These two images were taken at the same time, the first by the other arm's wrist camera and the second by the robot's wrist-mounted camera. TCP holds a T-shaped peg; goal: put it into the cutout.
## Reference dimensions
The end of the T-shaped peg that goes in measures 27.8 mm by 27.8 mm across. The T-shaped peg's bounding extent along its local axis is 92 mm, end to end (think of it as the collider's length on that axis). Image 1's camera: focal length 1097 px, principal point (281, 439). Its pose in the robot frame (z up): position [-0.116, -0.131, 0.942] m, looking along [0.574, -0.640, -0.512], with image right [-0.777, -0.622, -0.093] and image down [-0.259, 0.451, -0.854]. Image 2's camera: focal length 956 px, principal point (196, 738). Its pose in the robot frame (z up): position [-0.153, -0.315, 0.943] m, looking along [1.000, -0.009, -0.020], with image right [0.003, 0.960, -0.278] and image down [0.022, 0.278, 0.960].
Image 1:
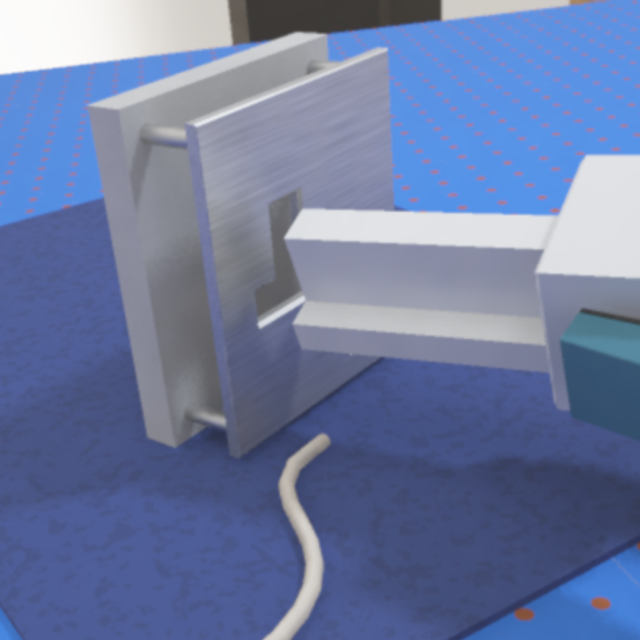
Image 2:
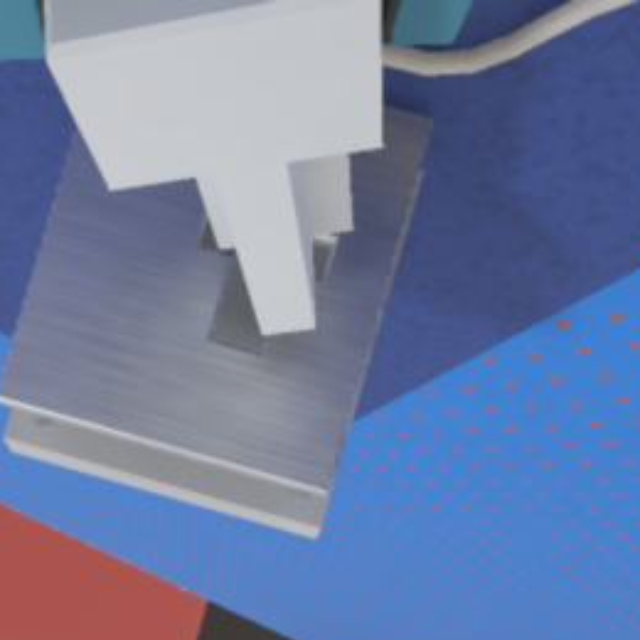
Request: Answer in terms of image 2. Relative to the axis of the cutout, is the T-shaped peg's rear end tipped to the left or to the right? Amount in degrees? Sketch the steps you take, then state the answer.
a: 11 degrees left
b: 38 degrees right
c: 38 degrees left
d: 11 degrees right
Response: Tip at (286, 266)
50 mm back along its center line: (252, 105)
If it were straight, that would be at (315, 101)
The difference has a component of 61.8 px to the left
At about 6.36 px/mm, that's 61.8 / 6.36 = 9.7 mm
Its rear end leans asin(9.7 / 50) = 11° that way, so its tip points to the right
Final answer: a
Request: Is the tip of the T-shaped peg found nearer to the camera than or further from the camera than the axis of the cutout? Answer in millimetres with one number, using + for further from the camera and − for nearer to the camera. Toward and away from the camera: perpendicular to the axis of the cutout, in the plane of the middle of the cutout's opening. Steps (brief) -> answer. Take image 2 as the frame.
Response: Image 2: tip at (286, 266), cutout at (254, 283)
Image 1: tip at (308, 269), cutout at (290, 252)
Let g be the gap along the axis, d the offset away from image 2's camera, and s the offset to the right in image 2
s ≈ 6.3 mm
In image 2 it looks 4.0 mm out along the axis: 0.45 g + 0.89 d - 0.03 s = 4.0
In image 1 it looks 5.2 mm out along the axis: 0.8 g + 0.34 d - 0.49 s = 5.2
Solving: g = 10.6 mm, d = -0.7 mm
Final answer: -0.7
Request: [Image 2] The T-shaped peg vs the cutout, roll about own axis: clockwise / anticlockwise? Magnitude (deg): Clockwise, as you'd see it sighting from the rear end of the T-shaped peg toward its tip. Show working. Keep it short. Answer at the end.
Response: Across its tip, its midline runs from (220, 275) to (353, 256)
Matched to the cutout, that would run from (223, 254) to (351, 277)
So it's rolled about 18° anticlockwise
Final answer: 18 degrees anticlockwise
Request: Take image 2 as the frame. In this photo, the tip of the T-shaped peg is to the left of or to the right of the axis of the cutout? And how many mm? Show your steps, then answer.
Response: Tip at (286, 266), cutout at (254, 283)
Gap along the axis ≈ 10.8 mm
Pushed straight in, it lands at (282, 291)
Its miss has a component of 28.6 px to the right
Scale that way ≈ 4.54 px/mm
Offset = 28.6 / 4.54 = 6.3 mm
Final answer: 6.3 mm right
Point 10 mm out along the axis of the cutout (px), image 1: (321, 259)
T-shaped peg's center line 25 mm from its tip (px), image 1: (402, 274)
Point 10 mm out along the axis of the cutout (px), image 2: (256, 260)
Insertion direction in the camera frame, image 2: [0.00, 0.02, 1.00]
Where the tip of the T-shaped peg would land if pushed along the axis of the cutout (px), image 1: (274, 261)
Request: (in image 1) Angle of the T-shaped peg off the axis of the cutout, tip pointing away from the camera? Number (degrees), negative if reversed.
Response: -8
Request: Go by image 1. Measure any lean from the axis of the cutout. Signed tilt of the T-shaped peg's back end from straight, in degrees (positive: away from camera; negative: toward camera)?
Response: +8°
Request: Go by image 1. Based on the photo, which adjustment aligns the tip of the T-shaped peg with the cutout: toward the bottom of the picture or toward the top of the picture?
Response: Up
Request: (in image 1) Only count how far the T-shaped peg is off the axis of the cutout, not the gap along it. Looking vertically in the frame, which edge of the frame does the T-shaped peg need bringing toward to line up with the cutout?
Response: The top edge
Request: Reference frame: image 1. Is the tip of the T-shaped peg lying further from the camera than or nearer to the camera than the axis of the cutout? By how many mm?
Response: 5.6 mm nearer
